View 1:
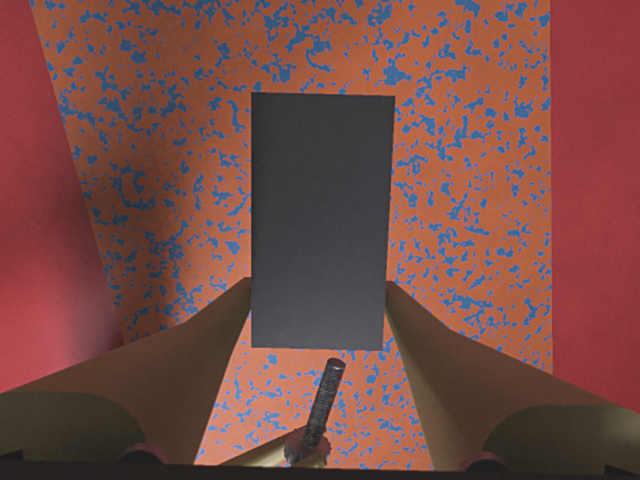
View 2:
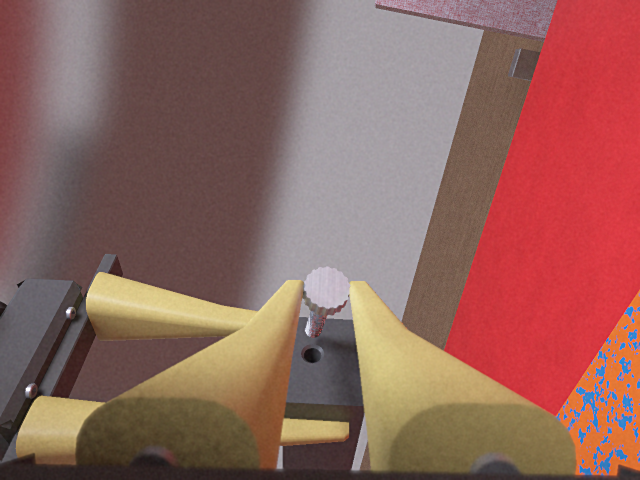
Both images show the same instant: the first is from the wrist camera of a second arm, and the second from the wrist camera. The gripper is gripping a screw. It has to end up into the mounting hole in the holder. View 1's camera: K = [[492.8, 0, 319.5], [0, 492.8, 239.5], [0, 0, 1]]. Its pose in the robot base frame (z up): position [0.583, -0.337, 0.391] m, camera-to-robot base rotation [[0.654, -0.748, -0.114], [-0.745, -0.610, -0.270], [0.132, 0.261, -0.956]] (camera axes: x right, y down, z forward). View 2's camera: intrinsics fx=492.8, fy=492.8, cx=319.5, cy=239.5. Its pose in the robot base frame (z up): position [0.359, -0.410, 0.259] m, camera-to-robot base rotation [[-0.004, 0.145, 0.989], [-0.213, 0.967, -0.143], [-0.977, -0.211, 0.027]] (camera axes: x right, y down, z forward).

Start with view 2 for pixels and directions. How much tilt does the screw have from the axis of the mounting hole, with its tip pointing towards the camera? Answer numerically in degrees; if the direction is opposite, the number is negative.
-14.7

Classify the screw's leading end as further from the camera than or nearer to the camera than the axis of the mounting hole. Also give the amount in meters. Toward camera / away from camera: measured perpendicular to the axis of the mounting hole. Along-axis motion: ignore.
further, 0.0046 m

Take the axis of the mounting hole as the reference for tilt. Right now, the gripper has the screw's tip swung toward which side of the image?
Left
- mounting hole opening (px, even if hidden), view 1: (322, 337)
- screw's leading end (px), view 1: (336, 362)
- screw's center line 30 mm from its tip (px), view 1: (309, 444)
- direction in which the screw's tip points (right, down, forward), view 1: [0.28, -0.92, -0.26]
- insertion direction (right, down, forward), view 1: [0.03, -0.98, -0.18]
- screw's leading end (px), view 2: (313, 330)
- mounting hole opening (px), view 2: (312, 353)
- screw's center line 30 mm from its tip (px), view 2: (325, 294)
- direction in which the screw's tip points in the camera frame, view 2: [-0.13, 0.53, 0.84]
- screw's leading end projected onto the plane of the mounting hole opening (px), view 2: (312, 343)
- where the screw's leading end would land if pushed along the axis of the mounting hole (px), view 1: (337, 337)
